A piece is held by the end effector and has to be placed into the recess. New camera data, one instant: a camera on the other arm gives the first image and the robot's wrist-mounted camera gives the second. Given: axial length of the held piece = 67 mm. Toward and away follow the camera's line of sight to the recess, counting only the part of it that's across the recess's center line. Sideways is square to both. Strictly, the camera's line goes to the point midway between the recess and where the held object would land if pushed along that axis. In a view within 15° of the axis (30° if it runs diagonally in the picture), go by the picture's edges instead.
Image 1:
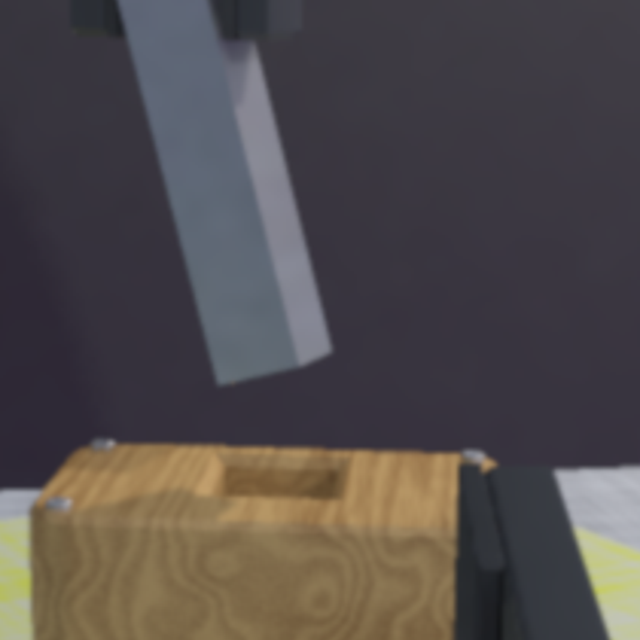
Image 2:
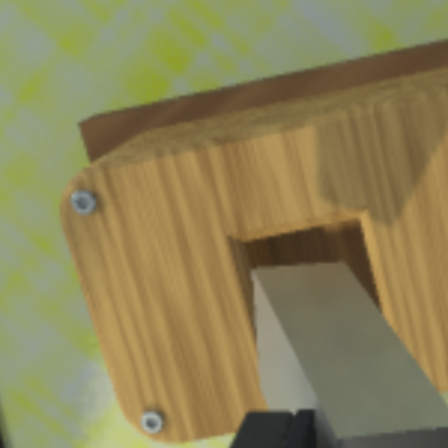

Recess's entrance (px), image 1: (275, 475)
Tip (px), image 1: (276, 368)
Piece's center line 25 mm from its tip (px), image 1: (238, 219)
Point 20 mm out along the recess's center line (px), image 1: (276, 358)
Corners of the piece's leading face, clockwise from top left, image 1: (218, 385), (254, 369), (331, 351), (299, 366)
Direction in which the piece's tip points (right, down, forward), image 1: [0.24, 0.96, 0.14]
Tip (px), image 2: (301, 324)
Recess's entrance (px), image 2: (318, 304)
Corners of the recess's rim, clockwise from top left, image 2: (241, 244), (358, 219), (392, 362), (279, 384)
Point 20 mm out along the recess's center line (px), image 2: (304, 337)
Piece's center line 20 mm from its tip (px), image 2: (325, 368)
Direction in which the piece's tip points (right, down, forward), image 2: [-0.29, -0.40, 0.87]
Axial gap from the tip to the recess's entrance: 18.8 mm
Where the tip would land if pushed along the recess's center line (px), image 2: (314, 294)
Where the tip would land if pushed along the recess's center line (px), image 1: (275, 477)

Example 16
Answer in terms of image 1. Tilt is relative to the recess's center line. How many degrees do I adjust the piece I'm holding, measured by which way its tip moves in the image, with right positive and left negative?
-15°

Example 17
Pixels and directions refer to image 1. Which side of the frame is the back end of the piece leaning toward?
Left

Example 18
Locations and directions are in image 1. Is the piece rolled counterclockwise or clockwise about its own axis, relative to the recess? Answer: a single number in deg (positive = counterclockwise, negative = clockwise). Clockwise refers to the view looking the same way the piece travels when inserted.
-12

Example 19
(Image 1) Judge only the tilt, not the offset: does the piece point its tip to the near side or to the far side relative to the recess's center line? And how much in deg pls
Near side, 8°

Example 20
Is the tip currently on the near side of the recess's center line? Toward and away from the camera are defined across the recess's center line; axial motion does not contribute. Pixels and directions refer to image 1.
Yes

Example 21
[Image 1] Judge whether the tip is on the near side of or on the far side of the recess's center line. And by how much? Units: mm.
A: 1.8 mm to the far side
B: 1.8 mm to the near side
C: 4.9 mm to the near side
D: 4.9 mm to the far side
B
